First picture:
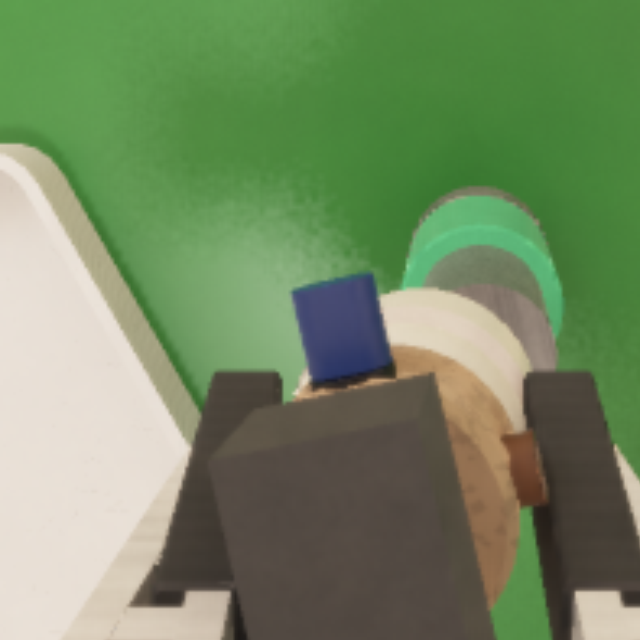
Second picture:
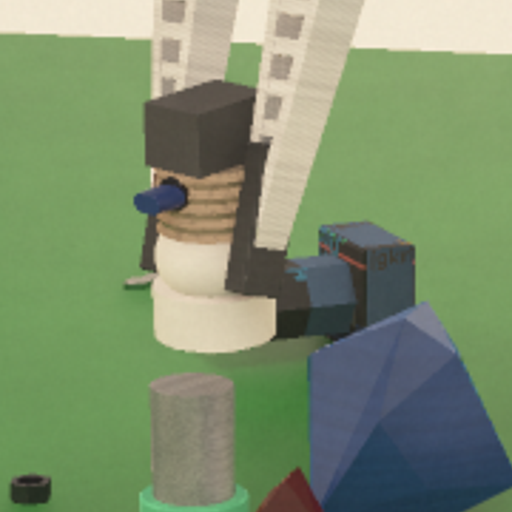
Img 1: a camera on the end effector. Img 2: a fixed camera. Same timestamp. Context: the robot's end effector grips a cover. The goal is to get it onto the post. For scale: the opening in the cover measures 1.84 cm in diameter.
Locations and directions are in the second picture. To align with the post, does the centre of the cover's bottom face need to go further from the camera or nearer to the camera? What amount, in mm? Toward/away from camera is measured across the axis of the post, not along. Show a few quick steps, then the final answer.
The second picture: leading end at (215, 332), post at (191, 384)
The first picture: leading end at (423, 402), post at (483, 356)
Let g be the gap along the axis, d the offset away from the second picture's camera, and s the offset to the right in the second picture
s ≈ 5.2 mm
In the second picture it looks 11.0 mm out along the axis: 0.96 g + 0.28 d = 11.0
In the first picture it looks -7.0 mm across the axis (right is positive): 0.8 d - 0.6 s = -7.0
Solving: g = 12.9 mm, d = -4.8 mm
Final answer: further, 4.8 mm

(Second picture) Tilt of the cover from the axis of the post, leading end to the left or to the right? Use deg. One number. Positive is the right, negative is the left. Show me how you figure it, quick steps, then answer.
Leading end at (215, 332)
50 mm back along its center line: (207, 104)
If it were straight, that would be at (211, 98)
The difference has a component of 4.8 px to the left
At about 4.87 px/mm, that's 4.8 / 4.87 = 1.0 mm
Its tail end leans asin(1.0 / 50) = 1° that way, so its leading end points to the right
Final answer: 1

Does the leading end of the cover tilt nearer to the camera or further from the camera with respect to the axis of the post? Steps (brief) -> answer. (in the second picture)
If it were straight, the cover would be seen about 75° from end-on
It's seen about 70° from end-on
Its tail end leans 75 - 70 = 5° nearer to the camera, so its leading end points further from the camera
Final answer: further
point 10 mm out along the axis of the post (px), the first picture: (484, 381)
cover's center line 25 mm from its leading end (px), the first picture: (395, 473)
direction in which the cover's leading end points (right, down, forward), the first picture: [0.12, -0.01, 0.99]
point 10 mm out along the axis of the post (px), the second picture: (190, 339)
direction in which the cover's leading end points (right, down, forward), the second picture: [0.00, 0.92, 0.39]
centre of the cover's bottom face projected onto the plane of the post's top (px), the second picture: (216, 390)
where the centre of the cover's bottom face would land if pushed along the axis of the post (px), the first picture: (427, 368)

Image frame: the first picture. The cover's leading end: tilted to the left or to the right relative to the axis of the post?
right

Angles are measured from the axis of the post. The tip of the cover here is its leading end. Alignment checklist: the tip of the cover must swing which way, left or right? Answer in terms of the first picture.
left
